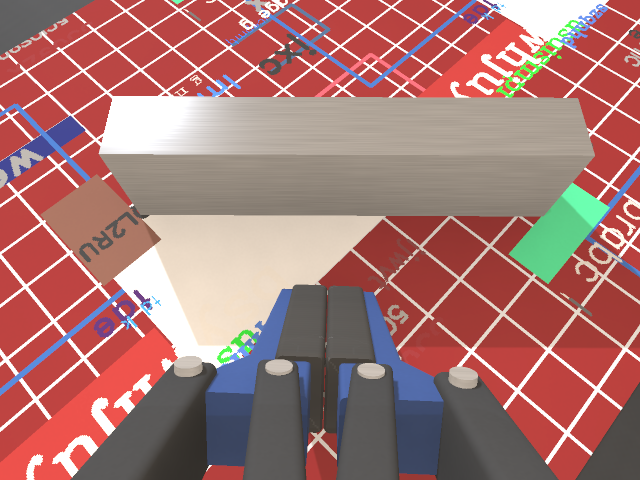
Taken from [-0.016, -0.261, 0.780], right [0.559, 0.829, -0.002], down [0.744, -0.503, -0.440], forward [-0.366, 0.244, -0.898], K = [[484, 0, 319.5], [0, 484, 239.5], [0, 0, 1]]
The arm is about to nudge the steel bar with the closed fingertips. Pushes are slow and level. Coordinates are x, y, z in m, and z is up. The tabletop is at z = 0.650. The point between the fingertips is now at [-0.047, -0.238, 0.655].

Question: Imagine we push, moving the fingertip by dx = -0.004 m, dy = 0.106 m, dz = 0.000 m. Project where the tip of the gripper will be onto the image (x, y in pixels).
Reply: [592, 127]

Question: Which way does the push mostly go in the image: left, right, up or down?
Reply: right

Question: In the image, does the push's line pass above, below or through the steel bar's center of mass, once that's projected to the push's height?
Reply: Below it

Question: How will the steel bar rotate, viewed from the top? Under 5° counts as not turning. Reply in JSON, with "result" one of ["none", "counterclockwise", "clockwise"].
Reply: {"result": "counterclockwise"}
